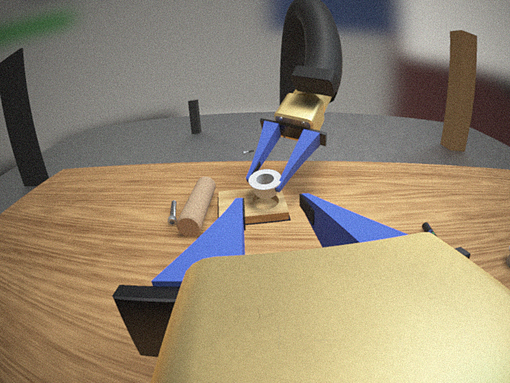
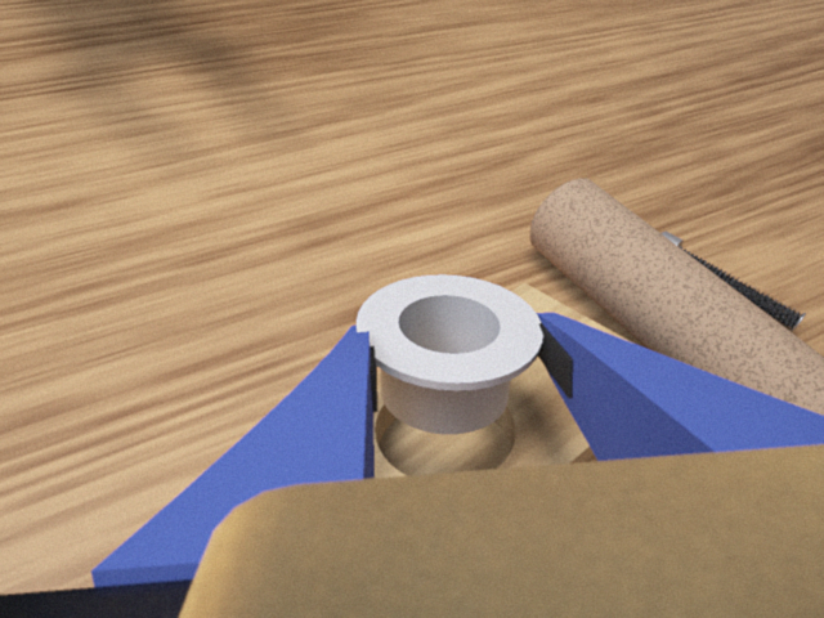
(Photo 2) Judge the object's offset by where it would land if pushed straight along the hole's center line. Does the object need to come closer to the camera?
No.

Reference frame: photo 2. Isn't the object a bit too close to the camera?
Yes

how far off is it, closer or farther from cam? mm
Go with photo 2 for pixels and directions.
closer, 1.5 mm

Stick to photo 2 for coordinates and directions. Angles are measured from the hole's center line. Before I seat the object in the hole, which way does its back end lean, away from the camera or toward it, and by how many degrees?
Away from the camera, by 4 degrees.

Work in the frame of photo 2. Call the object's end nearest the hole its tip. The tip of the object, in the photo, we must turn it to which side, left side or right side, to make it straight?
right

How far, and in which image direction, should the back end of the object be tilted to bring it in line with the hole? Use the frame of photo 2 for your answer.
3° to the left
